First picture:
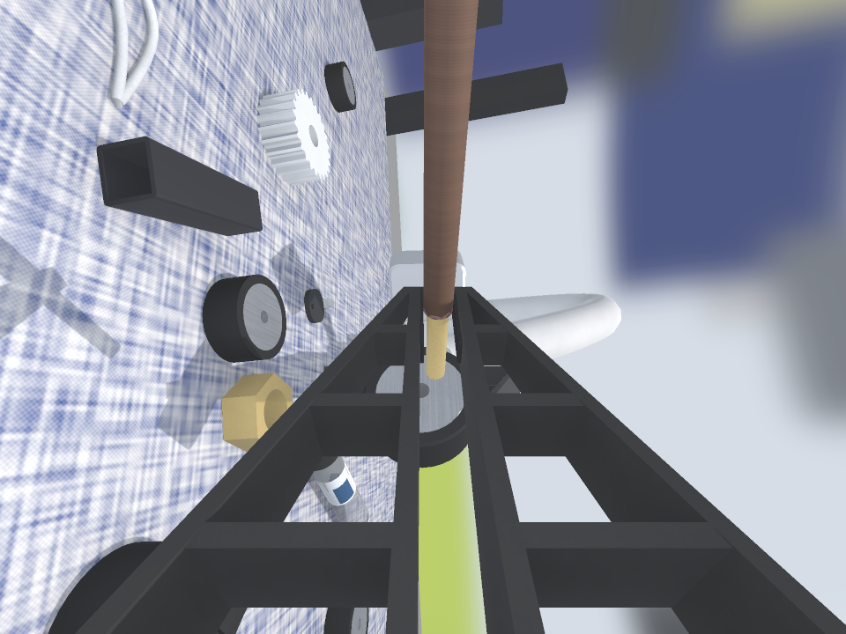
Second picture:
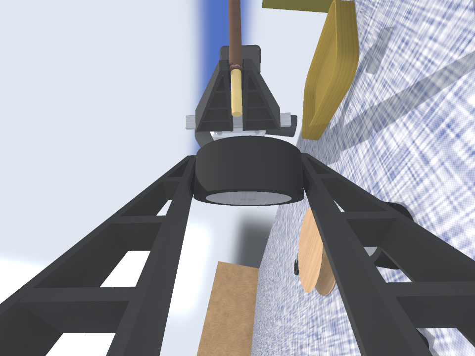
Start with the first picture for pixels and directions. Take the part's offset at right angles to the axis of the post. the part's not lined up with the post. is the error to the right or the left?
to the left
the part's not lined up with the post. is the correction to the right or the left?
to the right
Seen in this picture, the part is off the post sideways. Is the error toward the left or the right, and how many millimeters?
Toward the left, 4.5 mm
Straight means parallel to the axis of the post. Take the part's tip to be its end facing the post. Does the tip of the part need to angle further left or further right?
Further right
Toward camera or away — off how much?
11.0 mm away from the camera.
